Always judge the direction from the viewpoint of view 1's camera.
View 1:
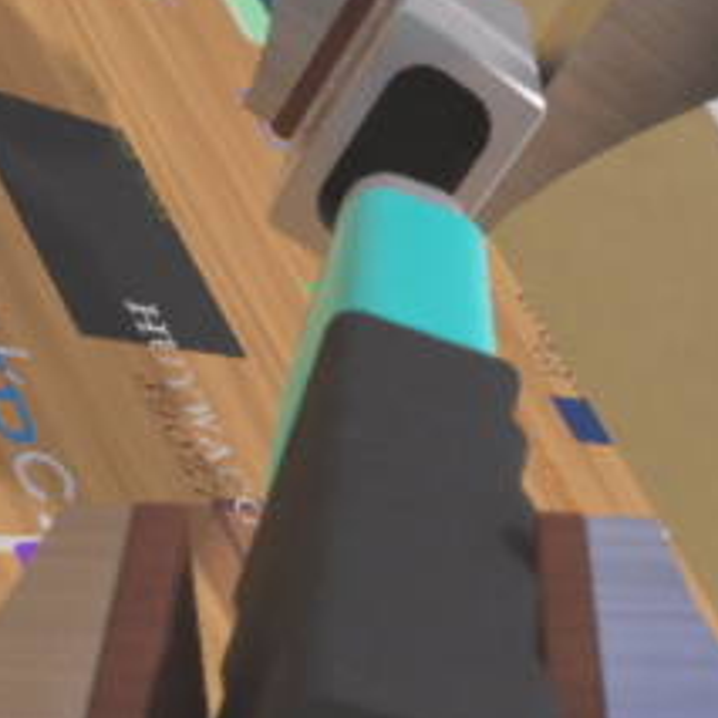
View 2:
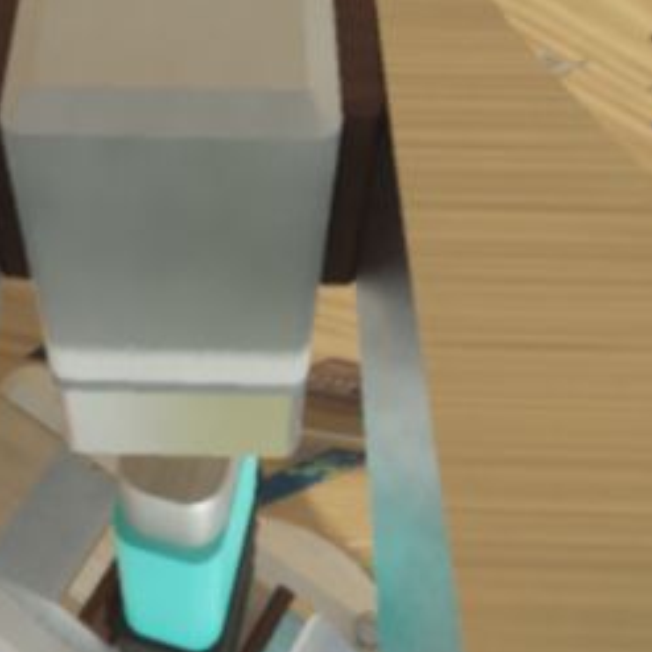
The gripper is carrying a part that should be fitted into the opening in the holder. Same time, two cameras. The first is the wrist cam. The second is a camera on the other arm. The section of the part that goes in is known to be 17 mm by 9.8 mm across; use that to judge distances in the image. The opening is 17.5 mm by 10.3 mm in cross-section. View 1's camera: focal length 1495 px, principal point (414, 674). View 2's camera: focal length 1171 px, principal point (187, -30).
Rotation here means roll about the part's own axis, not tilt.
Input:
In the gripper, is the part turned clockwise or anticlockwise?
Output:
Clockwise
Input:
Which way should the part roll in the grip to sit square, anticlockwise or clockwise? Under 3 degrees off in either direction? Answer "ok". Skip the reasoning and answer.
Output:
Anticlockwise
